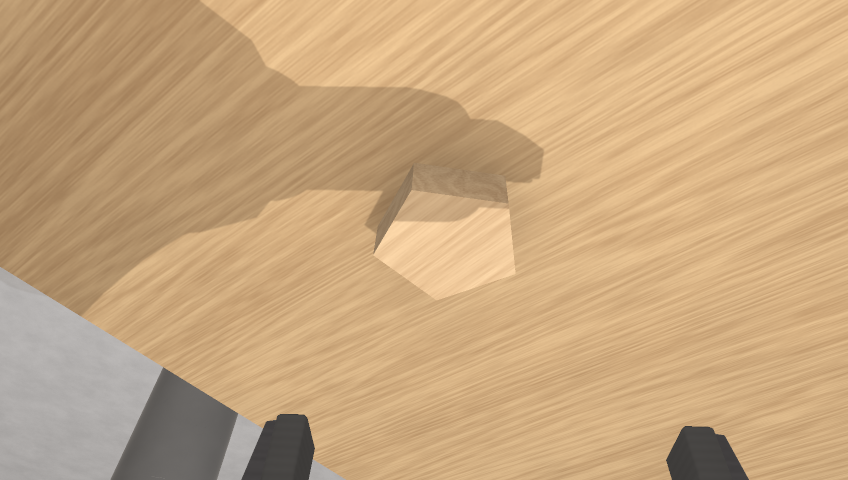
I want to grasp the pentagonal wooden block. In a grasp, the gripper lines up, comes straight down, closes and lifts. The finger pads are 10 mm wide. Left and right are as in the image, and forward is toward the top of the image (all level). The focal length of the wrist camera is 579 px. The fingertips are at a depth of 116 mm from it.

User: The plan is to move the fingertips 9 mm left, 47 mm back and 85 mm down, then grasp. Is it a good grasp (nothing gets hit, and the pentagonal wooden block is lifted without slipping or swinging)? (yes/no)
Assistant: no
